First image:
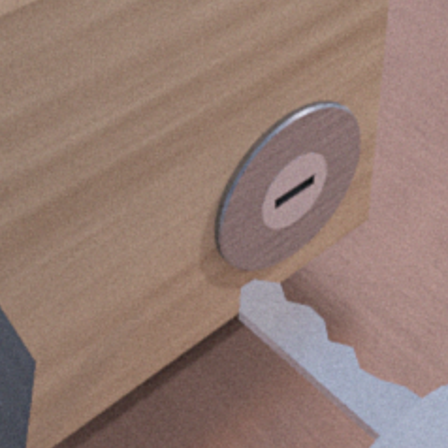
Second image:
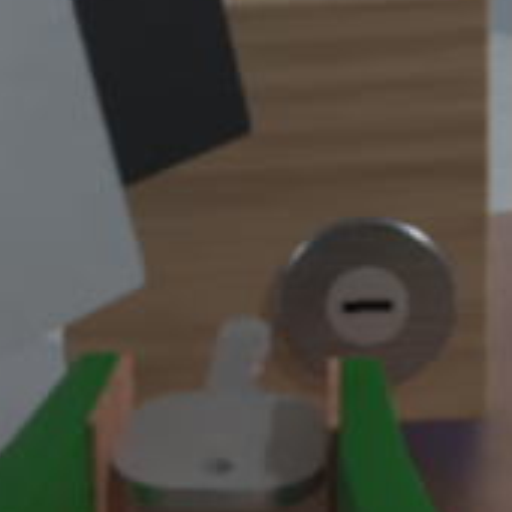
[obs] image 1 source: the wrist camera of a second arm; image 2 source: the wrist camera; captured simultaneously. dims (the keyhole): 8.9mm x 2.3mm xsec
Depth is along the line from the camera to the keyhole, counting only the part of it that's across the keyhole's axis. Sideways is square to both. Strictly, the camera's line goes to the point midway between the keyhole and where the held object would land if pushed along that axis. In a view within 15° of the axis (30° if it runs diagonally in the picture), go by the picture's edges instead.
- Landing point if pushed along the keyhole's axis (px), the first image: [199, 246]
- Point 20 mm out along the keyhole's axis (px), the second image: [370, 349]
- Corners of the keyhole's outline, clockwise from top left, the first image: [274, 199], [314, 173], [314, 183], [275, 209]

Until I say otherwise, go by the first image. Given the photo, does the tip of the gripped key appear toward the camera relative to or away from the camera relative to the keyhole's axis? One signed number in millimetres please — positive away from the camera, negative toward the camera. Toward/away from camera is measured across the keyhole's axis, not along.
-11.9

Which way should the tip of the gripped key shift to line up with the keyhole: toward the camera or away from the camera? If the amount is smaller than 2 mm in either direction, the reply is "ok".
Away
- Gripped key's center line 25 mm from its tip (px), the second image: [236, 386]

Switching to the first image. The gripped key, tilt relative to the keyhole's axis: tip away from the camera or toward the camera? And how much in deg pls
1° toward
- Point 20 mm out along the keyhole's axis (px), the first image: [385, 259]
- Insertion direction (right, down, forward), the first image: [-0.69, -0.52, 0.50]
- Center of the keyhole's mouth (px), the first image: [295, 191]

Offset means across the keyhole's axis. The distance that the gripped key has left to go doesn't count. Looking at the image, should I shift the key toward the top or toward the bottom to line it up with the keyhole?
Shift it toward the top of the image.
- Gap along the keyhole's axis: 11.0 mm
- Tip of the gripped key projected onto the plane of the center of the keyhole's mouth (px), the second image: [254, 300]
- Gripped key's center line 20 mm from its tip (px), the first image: [346, 373]
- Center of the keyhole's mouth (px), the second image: [367, 306]
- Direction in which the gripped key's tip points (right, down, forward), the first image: [-0.70, -0.53, 0.49]
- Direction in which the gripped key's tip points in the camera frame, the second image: [0.02, -0.30, 0.95]

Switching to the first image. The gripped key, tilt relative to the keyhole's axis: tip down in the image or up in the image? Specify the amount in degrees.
0°
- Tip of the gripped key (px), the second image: [249, 323]
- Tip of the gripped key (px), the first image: [247, 287]
